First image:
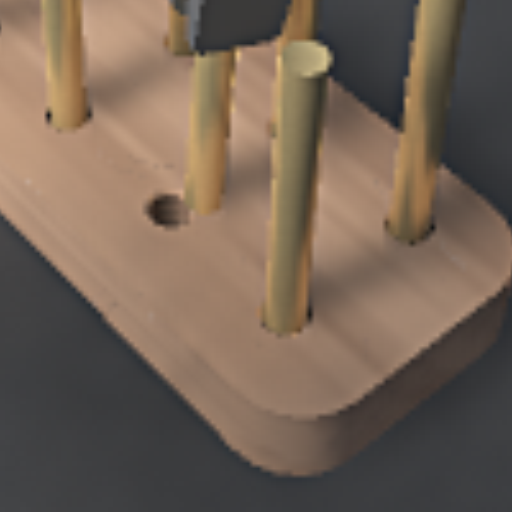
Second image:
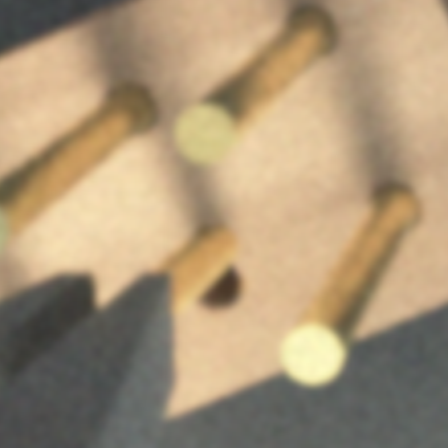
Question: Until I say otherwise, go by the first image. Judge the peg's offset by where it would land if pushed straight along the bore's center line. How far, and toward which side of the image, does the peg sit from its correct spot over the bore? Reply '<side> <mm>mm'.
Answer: right 3.6mm

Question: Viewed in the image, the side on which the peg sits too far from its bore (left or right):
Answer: Right

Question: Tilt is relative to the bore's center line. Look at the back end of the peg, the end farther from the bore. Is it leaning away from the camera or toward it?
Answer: Away

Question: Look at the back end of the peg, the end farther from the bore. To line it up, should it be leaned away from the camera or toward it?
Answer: Toward it

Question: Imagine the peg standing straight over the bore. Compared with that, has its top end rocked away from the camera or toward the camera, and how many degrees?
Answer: Away from the camera, 2 degrees.

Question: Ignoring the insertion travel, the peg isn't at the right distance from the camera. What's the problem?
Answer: It's too far from the camera.

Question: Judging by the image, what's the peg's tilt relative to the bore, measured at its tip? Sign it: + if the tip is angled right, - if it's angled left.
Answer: -2°

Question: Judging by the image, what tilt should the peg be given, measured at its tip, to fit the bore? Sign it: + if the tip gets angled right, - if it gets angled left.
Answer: 2°
